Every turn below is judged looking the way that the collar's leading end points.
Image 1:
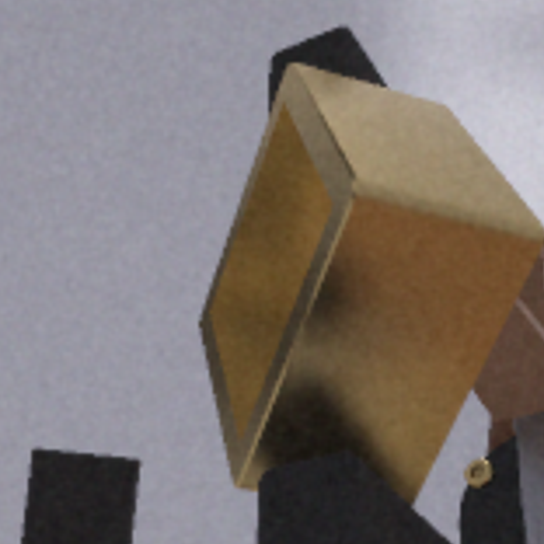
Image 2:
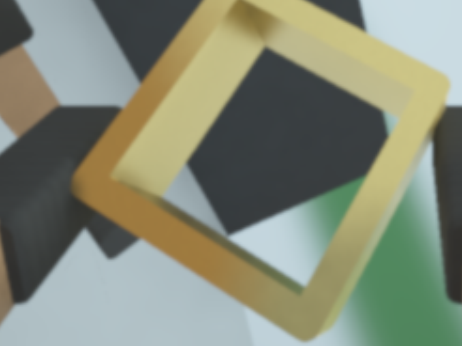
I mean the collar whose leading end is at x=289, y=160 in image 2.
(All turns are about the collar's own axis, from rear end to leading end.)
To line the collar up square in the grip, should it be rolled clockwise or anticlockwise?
anticlockwise
